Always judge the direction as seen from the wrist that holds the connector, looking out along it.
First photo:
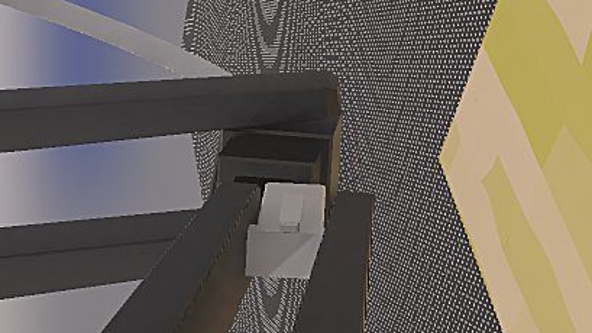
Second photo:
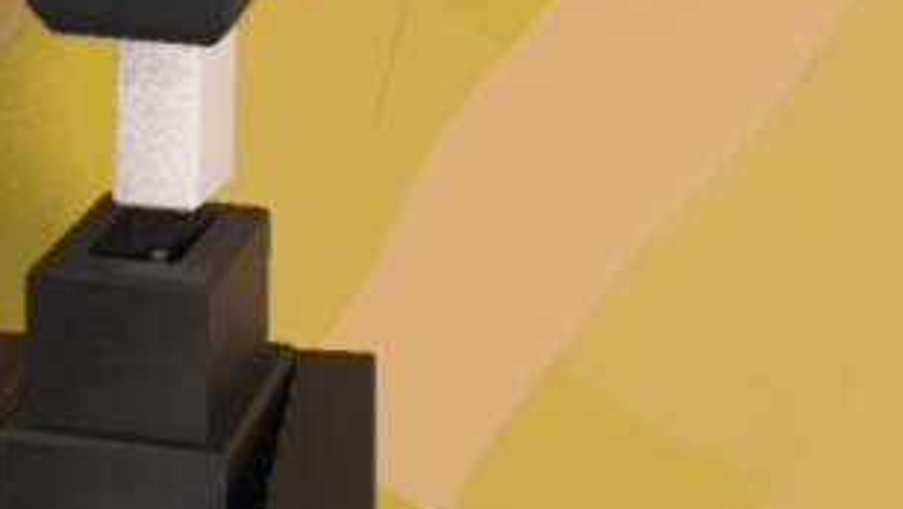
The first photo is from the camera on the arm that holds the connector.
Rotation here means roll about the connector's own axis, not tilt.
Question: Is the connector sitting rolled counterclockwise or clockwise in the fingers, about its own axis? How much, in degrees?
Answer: 0.0°
